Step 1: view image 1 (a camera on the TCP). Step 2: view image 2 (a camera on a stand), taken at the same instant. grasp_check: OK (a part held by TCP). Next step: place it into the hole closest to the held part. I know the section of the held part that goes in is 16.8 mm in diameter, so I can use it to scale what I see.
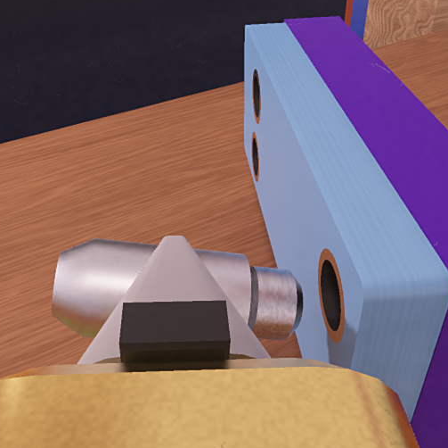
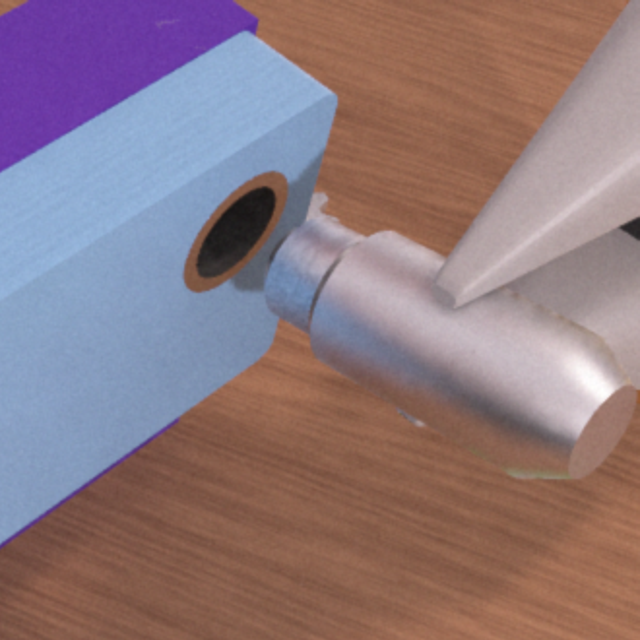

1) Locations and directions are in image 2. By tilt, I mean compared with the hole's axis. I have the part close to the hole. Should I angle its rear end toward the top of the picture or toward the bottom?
Bottom
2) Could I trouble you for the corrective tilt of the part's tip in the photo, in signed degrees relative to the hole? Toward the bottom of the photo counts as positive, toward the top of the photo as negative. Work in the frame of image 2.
-8°
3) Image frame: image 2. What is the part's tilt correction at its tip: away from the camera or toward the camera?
The tip needs 11° toward the camera.
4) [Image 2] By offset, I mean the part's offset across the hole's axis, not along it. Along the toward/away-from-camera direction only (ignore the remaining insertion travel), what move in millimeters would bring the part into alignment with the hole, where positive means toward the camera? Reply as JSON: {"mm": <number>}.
{"mm": 1.5}
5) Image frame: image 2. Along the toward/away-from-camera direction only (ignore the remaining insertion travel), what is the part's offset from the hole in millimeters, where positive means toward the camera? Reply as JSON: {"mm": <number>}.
{"mm": -1.5}
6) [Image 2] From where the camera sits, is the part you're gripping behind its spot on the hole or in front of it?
Behind
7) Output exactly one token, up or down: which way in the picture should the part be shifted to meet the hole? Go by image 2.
down
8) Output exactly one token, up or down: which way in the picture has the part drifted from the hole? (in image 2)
up
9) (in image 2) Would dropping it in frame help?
Yes
